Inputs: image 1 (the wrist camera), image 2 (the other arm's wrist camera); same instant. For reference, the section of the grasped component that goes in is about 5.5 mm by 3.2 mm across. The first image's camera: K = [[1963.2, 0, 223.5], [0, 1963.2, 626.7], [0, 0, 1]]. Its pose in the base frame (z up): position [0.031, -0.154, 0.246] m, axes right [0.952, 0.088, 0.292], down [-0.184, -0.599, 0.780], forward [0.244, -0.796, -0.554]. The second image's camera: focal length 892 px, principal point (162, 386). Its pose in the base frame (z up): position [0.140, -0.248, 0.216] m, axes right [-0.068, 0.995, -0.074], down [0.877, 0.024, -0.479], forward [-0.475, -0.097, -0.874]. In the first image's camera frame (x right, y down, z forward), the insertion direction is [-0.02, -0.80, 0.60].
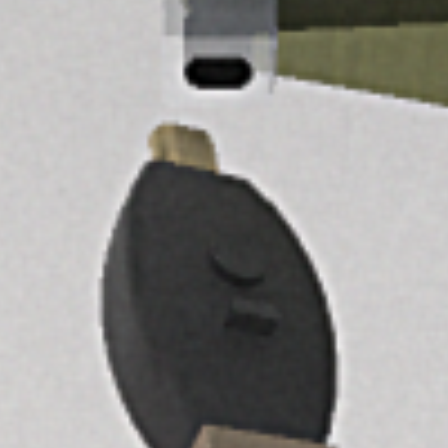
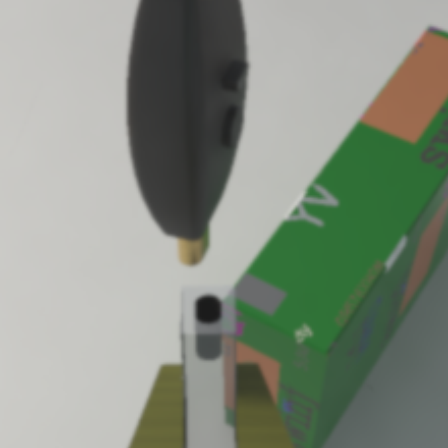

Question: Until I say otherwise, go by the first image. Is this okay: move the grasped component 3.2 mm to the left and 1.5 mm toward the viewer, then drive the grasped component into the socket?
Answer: No. That move goes the wrong way. Swing the grasped component's back end 7° to the left, pivoting on its tip. Turn it 20° anticlockwise, as seen from its back end. Move the grasped component 3.2 mm to the right and 1.5 mm toward the viewer. Then push it straight in.
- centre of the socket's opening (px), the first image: (219, 72)
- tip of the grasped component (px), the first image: (180, 140)
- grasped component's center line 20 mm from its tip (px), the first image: (215, 315)
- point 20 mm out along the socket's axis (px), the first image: (225, 240)
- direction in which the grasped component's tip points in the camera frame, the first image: [-0.14, -0.79, 0.59]
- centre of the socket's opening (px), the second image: (208, 309)
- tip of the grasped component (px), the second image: (194, 251)
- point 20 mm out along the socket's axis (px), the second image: (205, 170)
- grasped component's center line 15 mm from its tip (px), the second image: (190, 151)
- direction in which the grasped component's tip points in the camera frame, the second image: [0.05, 0.61, 0.79]
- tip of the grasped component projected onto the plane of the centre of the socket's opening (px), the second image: (195, 293)
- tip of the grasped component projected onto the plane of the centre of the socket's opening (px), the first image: (179, 88)
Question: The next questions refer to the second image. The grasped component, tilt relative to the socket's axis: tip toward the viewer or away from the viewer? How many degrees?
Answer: 7° away
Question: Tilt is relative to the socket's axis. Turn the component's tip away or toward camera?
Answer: toward
